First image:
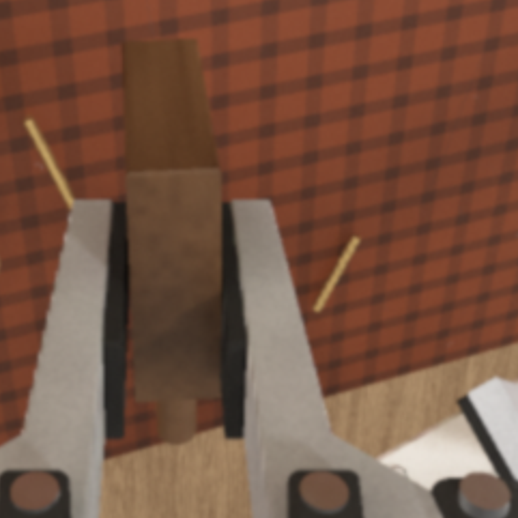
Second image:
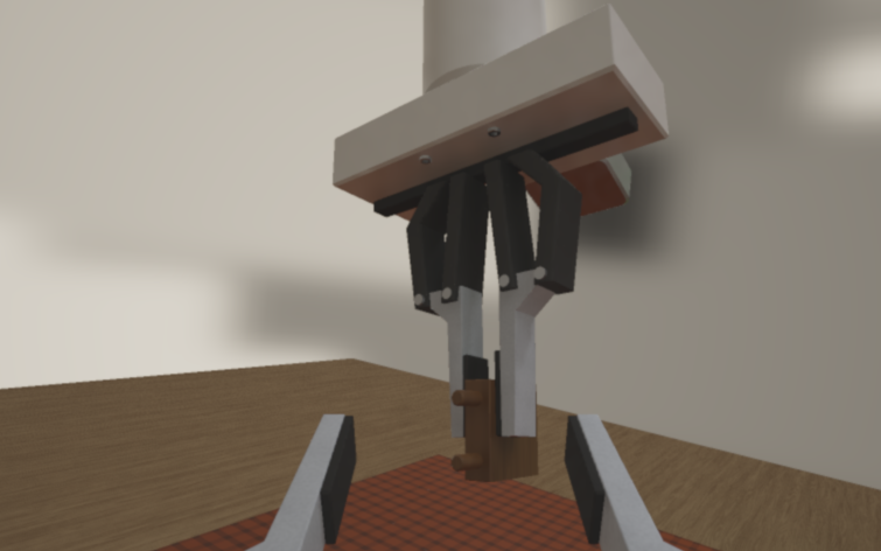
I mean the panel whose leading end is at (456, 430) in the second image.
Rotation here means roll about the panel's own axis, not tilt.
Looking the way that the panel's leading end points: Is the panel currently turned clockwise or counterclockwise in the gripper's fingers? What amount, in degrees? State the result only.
counterclockwise, 3 deg
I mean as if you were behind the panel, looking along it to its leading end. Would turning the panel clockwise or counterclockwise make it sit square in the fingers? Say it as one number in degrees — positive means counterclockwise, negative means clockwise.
-3
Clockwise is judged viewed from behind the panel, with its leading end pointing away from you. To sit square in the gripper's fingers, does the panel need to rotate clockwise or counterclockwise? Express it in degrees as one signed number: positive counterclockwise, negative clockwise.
-3
